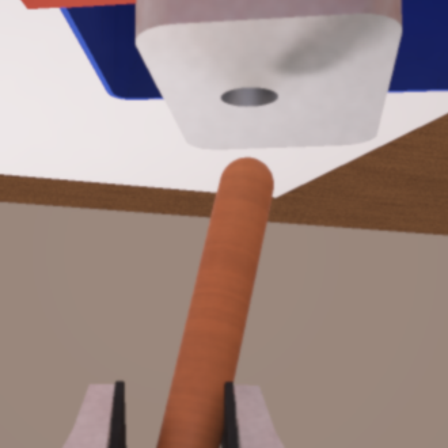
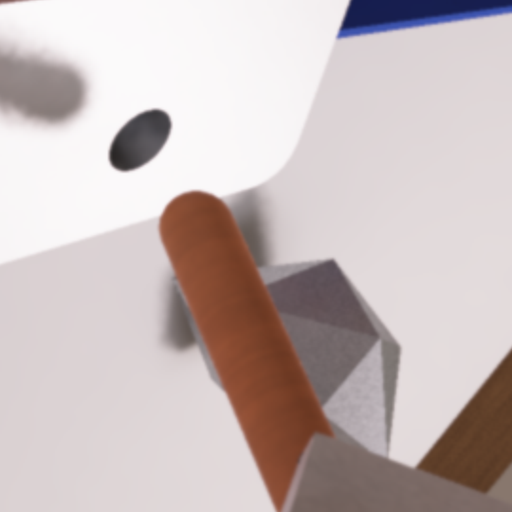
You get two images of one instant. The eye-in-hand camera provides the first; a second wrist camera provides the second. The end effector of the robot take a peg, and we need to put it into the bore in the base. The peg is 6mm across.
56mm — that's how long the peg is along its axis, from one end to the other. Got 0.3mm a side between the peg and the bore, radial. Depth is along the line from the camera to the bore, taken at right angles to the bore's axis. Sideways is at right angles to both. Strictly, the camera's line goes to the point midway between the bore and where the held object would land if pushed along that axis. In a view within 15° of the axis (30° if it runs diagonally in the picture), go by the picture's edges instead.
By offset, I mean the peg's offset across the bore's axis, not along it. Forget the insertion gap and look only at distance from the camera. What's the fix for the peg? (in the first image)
Move it away from the camera.

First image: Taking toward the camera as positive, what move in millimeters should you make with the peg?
-2 mm

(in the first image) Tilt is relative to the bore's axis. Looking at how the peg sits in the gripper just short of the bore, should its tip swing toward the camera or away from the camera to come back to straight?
Its tip should swing 15° toward the camera.

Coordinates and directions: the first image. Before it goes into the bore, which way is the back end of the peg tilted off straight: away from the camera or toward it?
The back end is tilted 15° toward the camera.

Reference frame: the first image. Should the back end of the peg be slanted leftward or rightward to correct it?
It should be slanted rightward.

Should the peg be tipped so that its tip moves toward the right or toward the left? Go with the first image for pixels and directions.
Its tip should move toward the left.

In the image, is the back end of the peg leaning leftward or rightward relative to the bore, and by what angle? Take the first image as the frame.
Leftward, 11°
